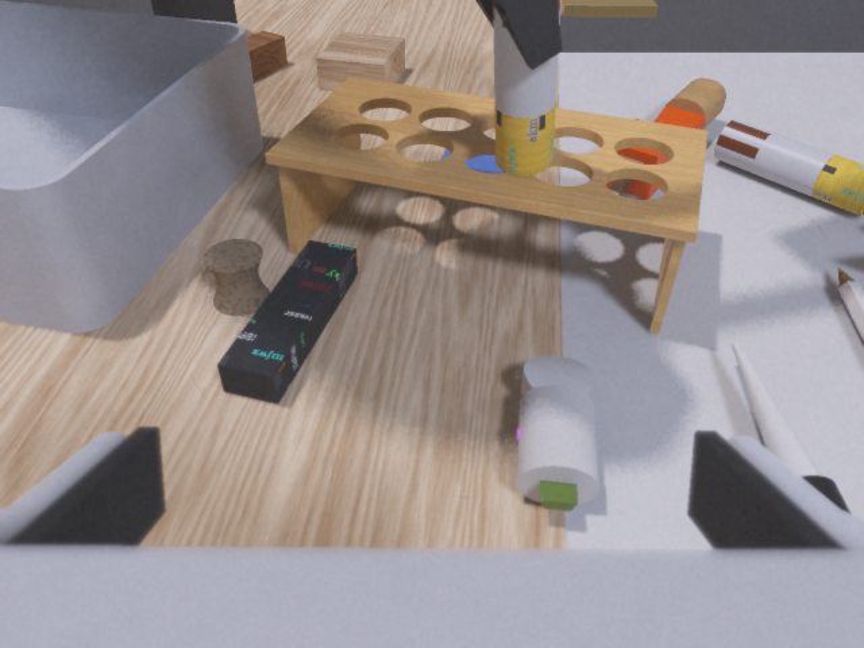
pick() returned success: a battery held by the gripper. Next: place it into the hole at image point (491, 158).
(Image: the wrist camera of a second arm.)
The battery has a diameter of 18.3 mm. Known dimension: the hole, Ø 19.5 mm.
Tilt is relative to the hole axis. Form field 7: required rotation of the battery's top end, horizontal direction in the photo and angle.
Right, 4.6°
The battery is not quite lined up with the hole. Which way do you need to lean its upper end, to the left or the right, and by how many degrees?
To the right, 4.6°
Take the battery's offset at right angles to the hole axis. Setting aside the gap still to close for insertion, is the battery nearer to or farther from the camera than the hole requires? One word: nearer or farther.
nearer
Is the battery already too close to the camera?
Yes
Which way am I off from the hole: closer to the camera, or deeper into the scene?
Closer to the camera.
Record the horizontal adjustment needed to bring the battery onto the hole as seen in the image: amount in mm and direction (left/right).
10.4 mm left
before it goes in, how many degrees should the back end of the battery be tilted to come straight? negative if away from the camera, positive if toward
-6.9°
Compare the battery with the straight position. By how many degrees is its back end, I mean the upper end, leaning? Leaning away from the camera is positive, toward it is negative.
-6.9°
